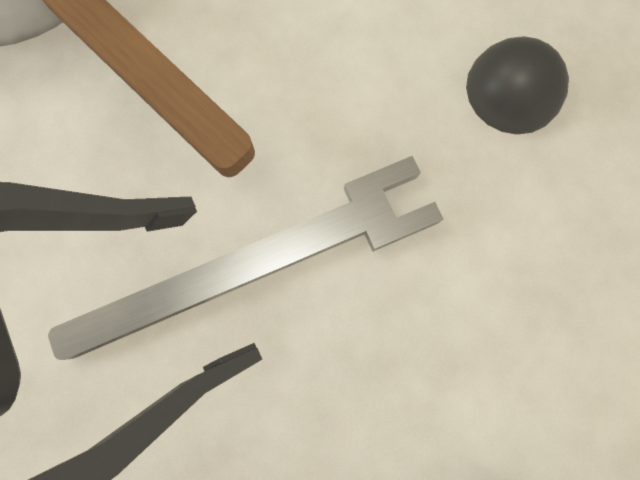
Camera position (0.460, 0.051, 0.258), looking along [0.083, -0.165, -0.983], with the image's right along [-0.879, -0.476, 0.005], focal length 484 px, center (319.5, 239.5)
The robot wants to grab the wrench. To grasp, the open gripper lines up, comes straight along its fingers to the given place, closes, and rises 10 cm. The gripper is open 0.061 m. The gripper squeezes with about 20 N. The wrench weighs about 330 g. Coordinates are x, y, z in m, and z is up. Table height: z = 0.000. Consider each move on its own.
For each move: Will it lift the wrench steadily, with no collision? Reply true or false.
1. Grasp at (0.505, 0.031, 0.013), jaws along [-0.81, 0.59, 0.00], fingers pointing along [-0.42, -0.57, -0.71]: true
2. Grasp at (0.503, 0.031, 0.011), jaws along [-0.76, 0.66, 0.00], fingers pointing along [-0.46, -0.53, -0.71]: true
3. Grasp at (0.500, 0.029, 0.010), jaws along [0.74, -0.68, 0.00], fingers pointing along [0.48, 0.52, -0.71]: true
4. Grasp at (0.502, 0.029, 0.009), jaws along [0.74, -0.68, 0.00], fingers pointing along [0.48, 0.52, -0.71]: true
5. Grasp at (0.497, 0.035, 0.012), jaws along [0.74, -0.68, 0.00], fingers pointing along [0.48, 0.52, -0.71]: true
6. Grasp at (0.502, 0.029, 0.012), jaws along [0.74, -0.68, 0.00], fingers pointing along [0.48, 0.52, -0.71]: true
